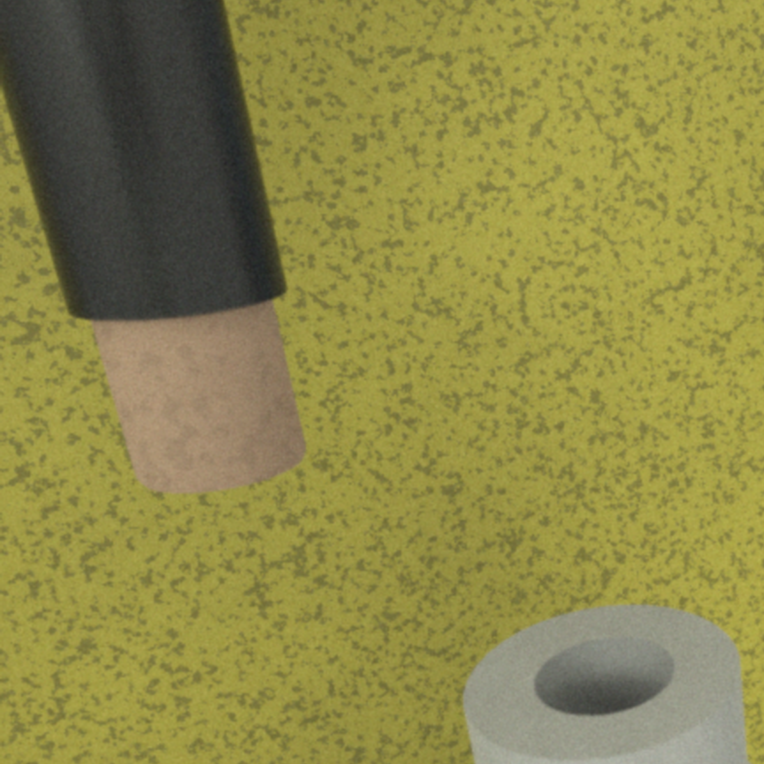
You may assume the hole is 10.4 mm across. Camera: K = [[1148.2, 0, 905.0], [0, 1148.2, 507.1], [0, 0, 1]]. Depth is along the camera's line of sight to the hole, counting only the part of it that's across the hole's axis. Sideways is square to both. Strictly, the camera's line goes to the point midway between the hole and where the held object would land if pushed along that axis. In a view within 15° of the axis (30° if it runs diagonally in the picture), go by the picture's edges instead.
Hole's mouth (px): (605, 674)
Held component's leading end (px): (225, 466)
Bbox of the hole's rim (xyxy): [534, 637, 674, 715]
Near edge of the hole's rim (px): (621, 711)
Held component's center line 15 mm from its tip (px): (167, 243)
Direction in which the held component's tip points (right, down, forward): [0.01, 0.92, 0.39]
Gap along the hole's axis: 17.7 mm
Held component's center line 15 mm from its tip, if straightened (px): (162, 247)
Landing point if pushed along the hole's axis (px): (286, 682)
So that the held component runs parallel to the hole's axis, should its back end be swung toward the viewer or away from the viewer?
Toward
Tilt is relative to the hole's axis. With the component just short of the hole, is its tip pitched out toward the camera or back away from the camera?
Out toward the camera
